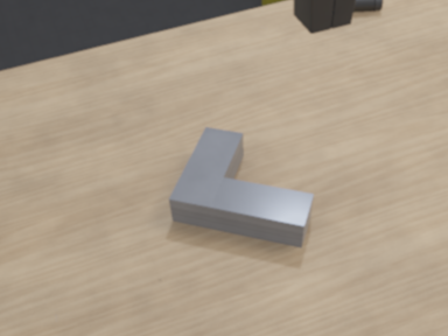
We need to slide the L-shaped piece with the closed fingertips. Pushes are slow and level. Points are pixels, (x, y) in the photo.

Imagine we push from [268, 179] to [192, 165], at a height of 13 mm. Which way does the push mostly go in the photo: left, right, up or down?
left

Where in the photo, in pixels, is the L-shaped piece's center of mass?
[231, 191]

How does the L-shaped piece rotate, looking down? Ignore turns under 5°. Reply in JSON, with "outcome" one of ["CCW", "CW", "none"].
{"outcome": "CCW"}
